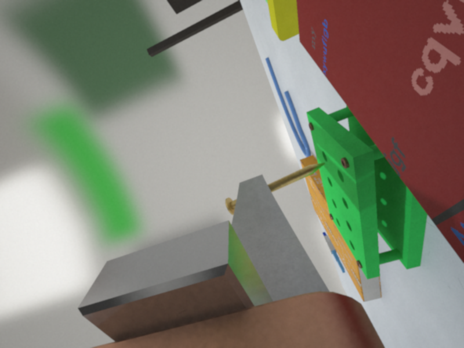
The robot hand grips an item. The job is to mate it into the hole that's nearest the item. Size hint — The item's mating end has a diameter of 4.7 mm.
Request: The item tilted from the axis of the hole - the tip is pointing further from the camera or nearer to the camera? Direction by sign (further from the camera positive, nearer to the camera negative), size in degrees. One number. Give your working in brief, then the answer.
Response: If it were straight, the item would be seen about 78° from end-on
It's seen about 88° from end-on
Its rear end leans 88 - 78 = 10° further from the camera, so its tip points nearer to the camera
So: -10

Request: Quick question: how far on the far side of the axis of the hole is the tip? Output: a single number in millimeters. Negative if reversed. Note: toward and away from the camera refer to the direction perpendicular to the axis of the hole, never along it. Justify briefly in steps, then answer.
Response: Tip at [324, 163], hole at [324, 156]
Gap along the axis ≈ 0.7 mm
Pushed straight in, it lands at [326, 162]
Its miss has a component of 0.9 px further from the camera
Scale that way ≈ 0.5 px/mm
Offset = 0.9 / 0.5 = 1.8 mm
So: 1.8

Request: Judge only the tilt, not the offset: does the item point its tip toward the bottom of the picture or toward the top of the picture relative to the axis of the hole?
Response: up

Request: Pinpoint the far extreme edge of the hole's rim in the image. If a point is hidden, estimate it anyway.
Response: [323, 157]

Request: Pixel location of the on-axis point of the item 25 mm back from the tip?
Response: [277, 184]

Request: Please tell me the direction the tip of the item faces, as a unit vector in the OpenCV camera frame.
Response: [0.84, -0.43, -0.34]

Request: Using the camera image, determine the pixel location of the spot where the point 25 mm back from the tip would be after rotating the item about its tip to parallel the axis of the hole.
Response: [275, 180]
